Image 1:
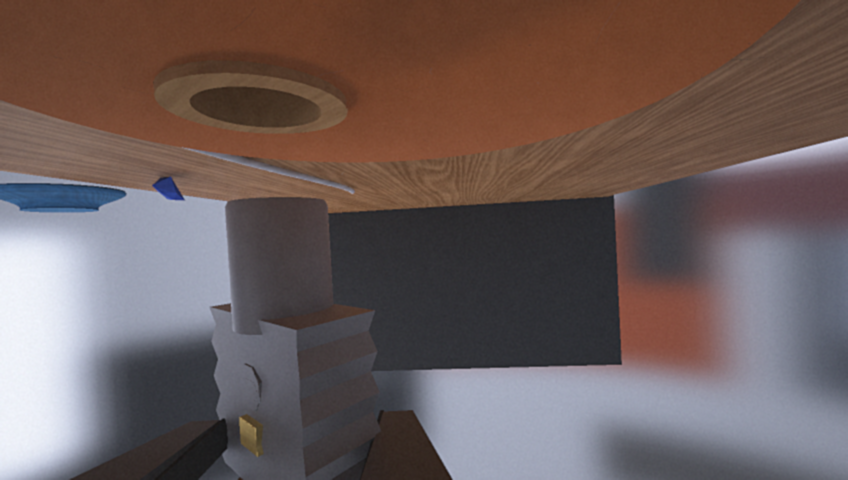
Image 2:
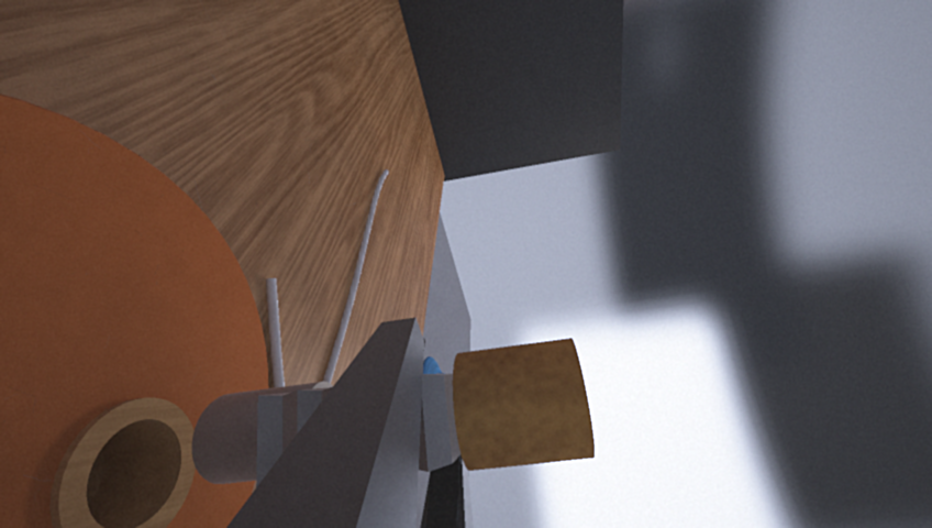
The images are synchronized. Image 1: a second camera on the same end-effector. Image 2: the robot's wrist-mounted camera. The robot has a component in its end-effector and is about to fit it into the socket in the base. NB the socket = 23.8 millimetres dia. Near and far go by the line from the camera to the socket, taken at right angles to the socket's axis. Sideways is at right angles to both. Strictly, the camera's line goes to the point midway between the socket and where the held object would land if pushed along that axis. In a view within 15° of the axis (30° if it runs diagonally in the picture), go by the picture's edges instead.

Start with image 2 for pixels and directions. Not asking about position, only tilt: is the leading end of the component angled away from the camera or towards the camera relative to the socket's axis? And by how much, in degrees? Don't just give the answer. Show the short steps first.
If it were straight, the component would be seen about 51° from end-on
It's seen about 51° from end-on
Its rear end leans 51 - 51 = 0°
Final answer: 0 degrees
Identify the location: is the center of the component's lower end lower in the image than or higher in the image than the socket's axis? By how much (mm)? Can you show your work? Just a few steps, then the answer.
Leading end at [223, 437], socket at [139, 471]
Gap along the axis ≈ 17.6 mm
Pushed straight in, it lands at [161, 444]
Its miss has a component of 26.0 px up in the image
Scale that way ≈ 4.51 px/mm
Offset = 26.0 / 4.51 = 5.8 mm
Final answer: Higher, 5.8 mm
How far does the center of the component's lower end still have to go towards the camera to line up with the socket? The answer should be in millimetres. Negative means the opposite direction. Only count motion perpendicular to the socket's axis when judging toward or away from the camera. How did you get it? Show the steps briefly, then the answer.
Image 2: leading end at [223, 437], socket at [139, 471]
Image 1: leading end at [278, 201], socket at [260, 110]
Let g be the gap along the axis, d the offset away from image 2's camera, and s the offset downward in image 2
s ≈ -5.8 mm
In image 2 it looks 15.5 mm out along the axis: 0.69 g + 0.72 d + 0.02 s = 15.5
In image 1 it looks 18.9 mm out along the axis: 0.95 g + 0.27 d - 0.16 s = 18.9
Solving: g = 17.5 mm, d = 4.9 mm
Final answer: 4.9
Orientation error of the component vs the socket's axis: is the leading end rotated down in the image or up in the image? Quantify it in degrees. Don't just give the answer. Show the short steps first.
Leading end at [223, 437]
50 mm back along its center line: [417, 414]
If it were straight, that would be at [416, 416]
The difference has a component of 1.6 px up in the image
At about 4.51 px/mm, that's 1.6 / 4.51 = 0.4 mm
Its rear end leans asin(0.4 / 50) = 0° that way
Final answer: 0 degrees
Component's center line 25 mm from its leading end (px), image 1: [285, 314]
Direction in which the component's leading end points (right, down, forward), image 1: [-0.05, -1.00, -0.03]
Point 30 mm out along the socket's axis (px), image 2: [254, 460]
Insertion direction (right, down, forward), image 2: [-0.98, 0.15, 0.12]
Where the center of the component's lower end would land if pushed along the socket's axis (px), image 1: [273, 121]
